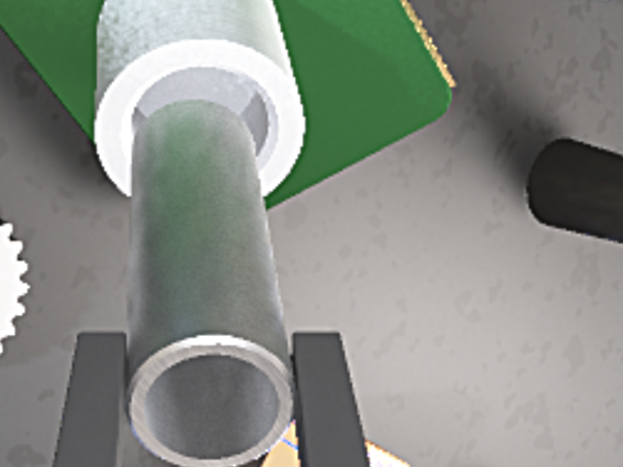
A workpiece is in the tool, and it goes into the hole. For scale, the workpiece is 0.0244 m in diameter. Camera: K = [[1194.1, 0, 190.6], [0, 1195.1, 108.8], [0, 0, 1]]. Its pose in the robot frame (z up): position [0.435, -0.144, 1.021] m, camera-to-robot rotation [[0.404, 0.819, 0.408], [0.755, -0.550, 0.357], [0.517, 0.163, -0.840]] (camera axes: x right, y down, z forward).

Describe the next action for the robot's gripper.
Swing the workpiece's back end 4 degrees farther from the camera, pivoting on its tip. Move the workpiece 2.0 mm right and 3.2 mm farther from the camera. Then guide it straight in.
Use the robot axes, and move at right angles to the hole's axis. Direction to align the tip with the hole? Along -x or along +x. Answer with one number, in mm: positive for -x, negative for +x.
-3.6
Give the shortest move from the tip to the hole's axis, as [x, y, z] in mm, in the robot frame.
[3.6, 1.0, 0.2]
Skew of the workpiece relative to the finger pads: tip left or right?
Left
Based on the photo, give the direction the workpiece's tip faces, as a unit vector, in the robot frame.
[-0.02, 0.54, -0.84]
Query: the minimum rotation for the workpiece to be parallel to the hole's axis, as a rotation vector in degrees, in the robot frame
[0, 3, 2]
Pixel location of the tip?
(192, 154)
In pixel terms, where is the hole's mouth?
(200, 132)
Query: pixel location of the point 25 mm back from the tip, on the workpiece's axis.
(198, 223)
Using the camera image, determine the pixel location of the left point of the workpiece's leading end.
(131, 161)
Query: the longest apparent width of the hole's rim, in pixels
140
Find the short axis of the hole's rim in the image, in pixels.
118
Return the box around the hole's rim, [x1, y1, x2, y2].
[130, 71, 269, 190]
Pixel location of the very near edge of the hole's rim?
(192, 71)
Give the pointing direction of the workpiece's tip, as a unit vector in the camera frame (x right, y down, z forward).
[-0.03, -0.45, 0.89]
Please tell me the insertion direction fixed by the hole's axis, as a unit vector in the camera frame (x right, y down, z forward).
[-0.06, -0.51, 0.86]
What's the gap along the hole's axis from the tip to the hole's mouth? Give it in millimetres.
13.0 mm
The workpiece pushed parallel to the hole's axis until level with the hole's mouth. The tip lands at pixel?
(189, 120)
